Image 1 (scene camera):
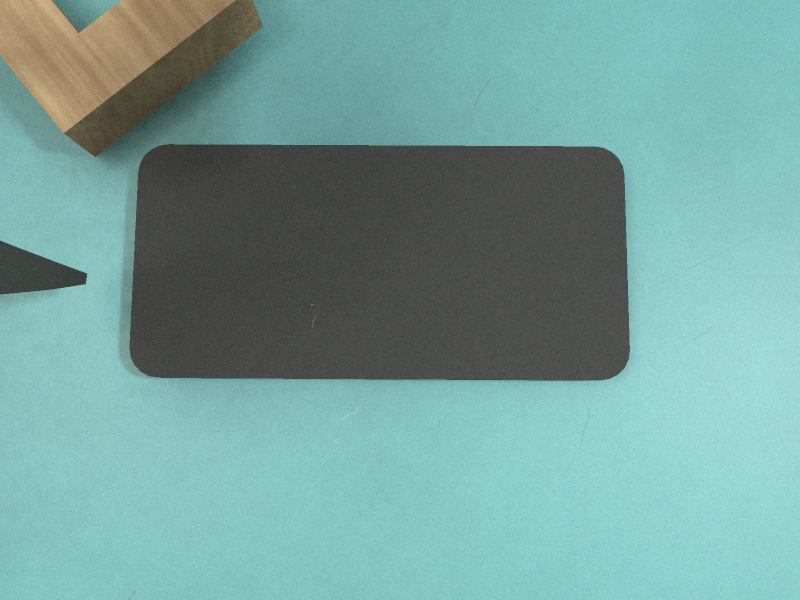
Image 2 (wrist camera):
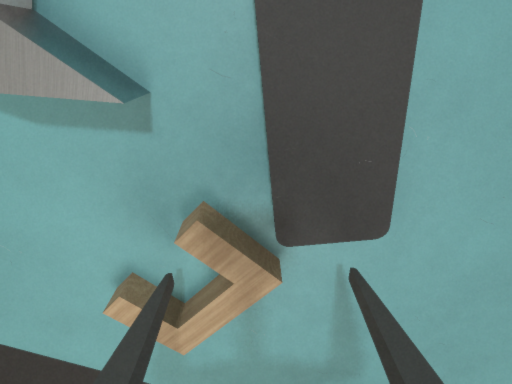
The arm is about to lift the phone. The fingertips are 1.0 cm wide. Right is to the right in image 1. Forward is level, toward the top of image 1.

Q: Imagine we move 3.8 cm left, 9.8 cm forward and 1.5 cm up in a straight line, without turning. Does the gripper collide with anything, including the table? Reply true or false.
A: false
